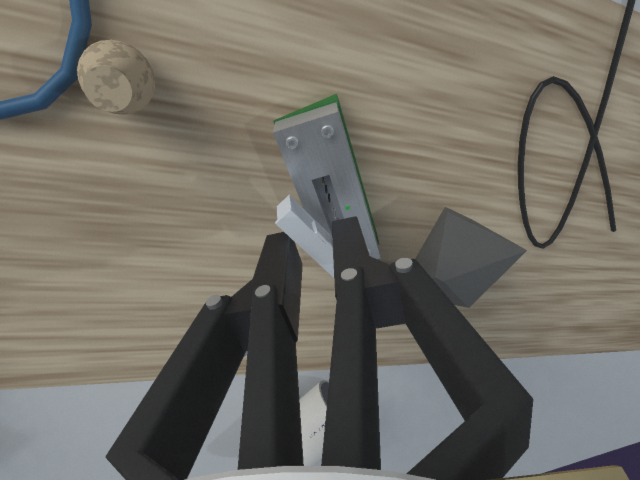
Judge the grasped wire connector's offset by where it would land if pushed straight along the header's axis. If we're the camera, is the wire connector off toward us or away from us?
away from us

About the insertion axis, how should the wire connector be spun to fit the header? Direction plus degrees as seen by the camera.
CW 24°

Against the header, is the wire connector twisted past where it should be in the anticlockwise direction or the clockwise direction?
anticlockwise

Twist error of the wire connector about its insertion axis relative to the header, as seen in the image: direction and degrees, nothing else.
counterclockwise 24°

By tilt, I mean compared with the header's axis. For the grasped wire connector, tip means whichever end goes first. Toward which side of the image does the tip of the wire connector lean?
Left

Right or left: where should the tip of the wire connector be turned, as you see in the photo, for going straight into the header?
right

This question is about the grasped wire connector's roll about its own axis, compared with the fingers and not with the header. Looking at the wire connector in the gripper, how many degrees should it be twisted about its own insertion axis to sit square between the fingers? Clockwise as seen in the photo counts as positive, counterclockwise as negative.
28°

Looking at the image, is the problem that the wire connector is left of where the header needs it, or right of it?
It's left of it.

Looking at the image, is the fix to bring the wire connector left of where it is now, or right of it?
The fix is to bring it right.

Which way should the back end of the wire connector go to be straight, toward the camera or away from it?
Away from the camera, by 11°.

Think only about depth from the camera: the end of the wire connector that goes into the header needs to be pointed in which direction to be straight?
Toward the camera
